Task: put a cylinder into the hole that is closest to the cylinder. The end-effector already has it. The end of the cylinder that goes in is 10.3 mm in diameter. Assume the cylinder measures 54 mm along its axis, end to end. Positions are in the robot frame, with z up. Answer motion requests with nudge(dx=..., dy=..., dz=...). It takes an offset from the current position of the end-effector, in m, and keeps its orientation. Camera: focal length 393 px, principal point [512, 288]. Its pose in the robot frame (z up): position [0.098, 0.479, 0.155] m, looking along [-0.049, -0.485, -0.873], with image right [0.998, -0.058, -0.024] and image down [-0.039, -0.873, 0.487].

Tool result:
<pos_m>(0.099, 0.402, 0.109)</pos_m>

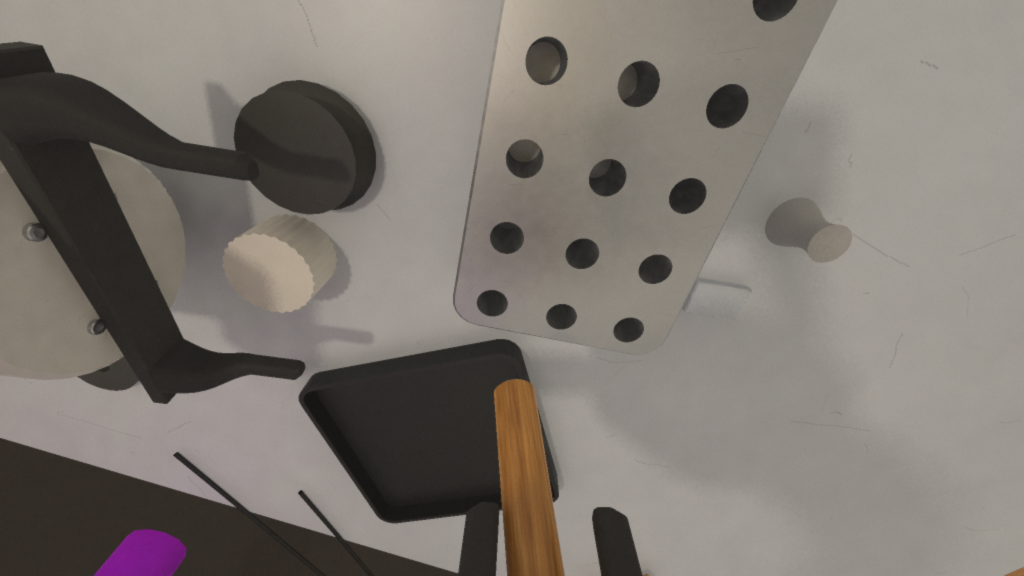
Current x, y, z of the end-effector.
(0.099, 0.402, 0.109)

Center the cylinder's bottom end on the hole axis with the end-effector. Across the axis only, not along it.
nudge(dx=-0.008, dy=0.002, dz=0.000)
